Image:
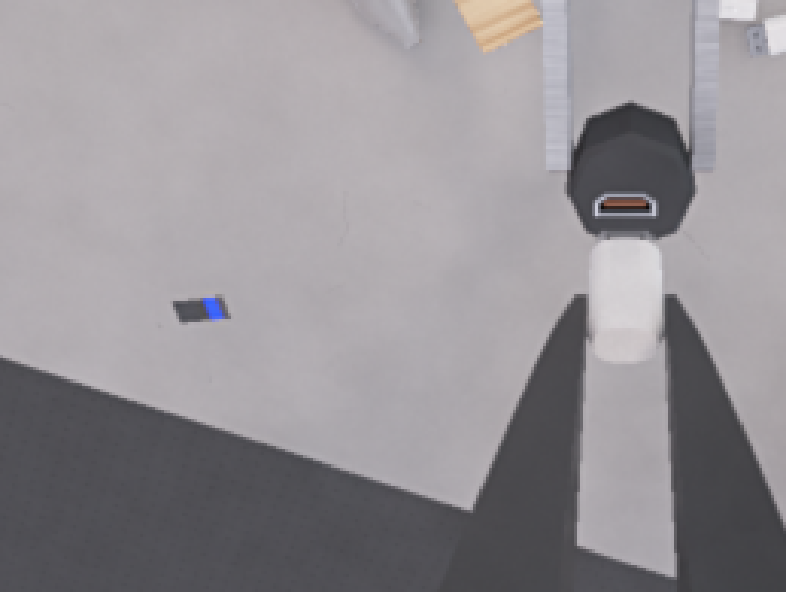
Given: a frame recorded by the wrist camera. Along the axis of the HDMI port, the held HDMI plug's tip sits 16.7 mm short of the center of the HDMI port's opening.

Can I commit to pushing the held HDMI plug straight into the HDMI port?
Yes. It's lined up and straight, so guide it straight in.

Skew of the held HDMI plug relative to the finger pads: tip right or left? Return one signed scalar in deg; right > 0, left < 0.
0
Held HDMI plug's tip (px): (625, 237)
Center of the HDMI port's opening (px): (625, 205)
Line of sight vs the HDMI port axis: 28 degrees
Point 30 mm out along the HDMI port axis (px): (625, 266)
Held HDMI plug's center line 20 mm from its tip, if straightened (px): (625, 282)
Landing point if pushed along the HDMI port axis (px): (625, 205)
